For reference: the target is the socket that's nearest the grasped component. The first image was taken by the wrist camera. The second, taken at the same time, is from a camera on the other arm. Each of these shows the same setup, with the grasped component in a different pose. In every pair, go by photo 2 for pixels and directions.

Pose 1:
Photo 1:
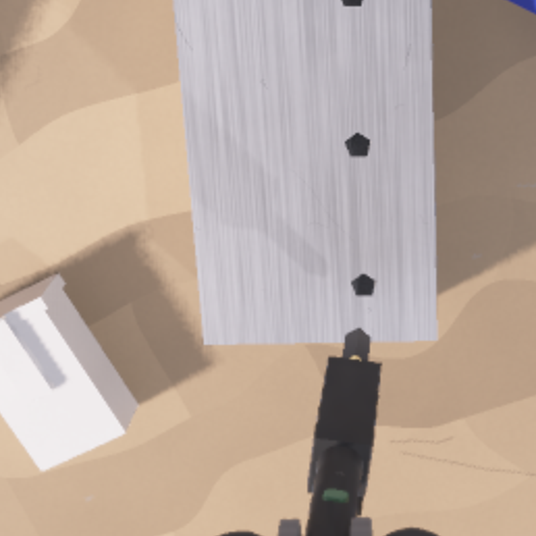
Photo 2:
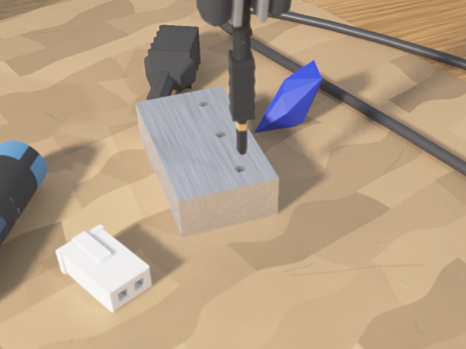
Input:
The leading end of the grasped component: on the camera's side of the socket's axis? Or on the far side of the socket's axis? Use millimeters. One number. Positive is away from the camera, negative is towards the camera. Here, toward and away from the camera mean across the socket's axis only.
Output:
-3.4

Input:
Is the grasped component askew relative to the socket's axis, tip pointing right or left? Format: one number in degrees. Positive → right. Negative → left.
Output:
0

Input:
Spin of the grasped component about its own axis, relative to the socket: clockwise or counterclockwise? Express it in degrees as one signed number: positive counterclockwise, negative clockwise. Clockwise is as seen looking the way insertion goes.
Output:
-10

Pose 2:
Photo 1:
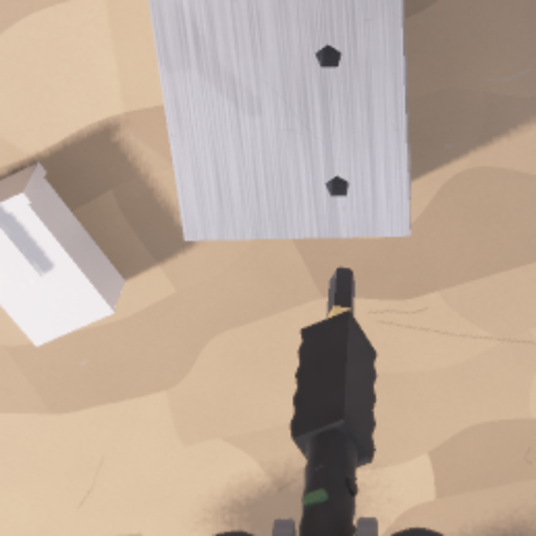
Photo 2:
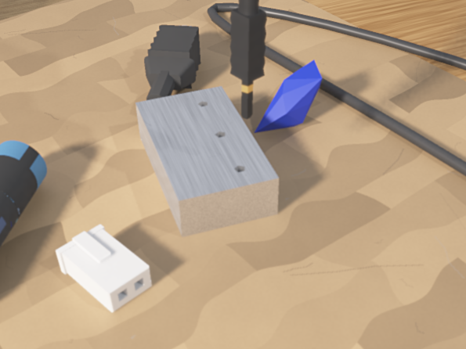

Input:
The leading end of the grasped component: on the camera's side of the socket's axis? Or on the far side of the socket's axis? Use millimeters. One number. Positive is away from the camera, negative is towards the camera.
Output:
-0.5

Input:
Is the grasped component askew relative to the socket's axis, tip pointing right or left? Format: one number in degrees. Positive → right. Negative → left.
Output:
-1

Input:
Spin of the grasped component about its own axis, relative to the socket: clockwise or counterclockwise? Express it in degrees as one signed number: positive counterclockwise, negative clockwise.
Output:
24

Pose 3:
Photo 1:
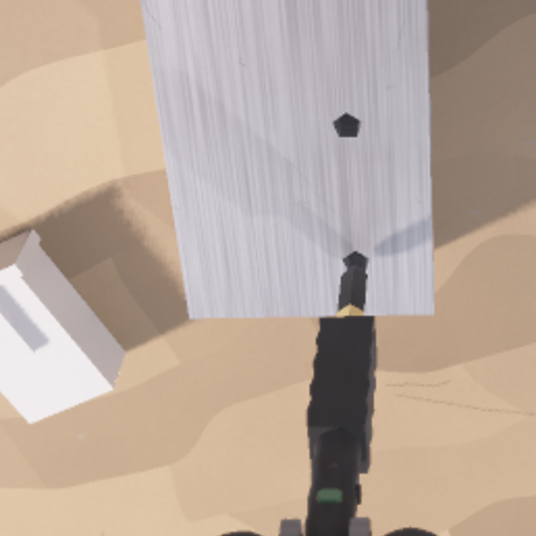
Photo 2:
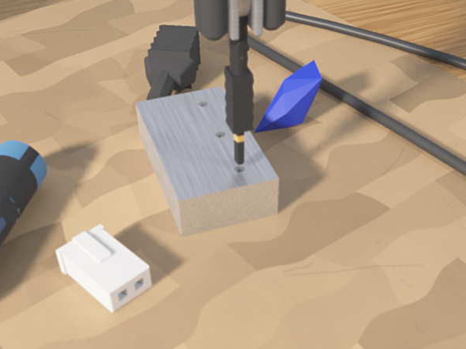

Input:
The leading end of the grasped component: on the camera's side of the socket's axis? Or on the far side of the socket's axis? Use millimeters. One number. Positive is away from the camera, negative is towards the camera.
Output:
0.0

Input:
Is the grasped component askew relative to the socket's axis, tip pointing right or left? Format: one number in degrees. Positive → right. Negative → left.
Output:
0

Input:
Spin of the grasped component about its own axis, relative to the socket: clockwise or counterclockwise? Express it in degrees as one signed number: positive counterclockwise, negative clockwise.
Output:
0

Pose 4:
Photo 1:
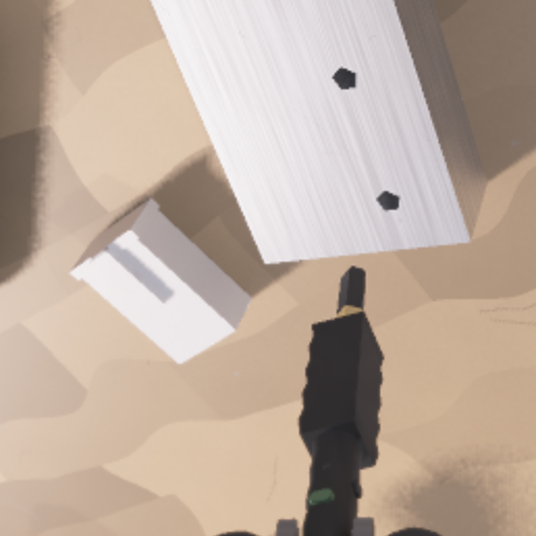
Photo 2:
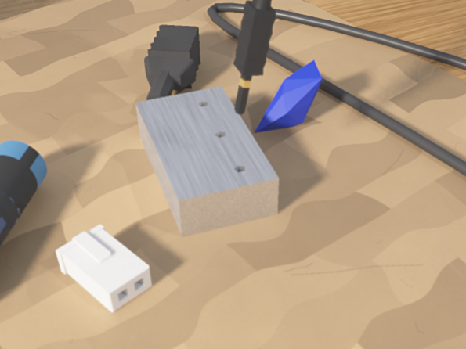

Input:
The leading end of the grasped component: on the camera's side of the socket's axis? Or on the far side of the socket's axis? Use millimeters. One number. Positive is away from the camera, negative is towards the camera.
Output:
2.4

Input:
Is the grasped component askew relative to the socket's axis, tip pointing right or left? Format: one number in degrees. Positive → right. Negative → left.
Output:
-11

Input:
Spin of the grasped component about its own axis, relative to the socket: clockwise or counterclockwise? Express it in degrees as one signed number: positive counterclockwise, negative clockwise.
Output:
2
